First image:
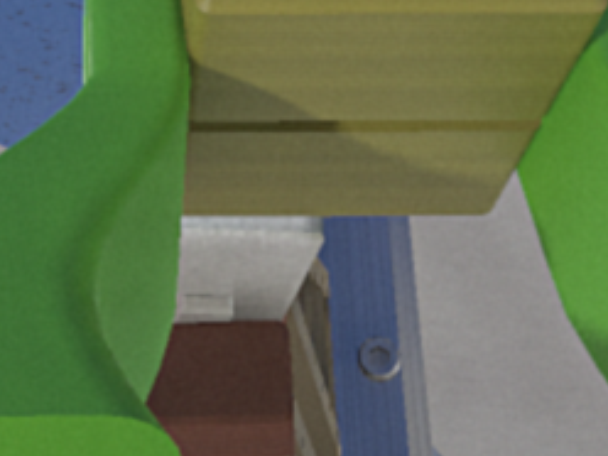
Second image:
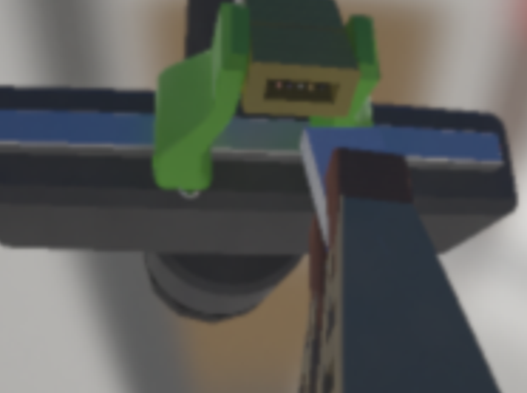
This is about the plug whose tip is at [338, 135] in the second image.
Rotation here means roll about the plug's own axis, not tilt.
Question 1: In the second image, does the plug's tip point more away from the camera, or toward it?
Away
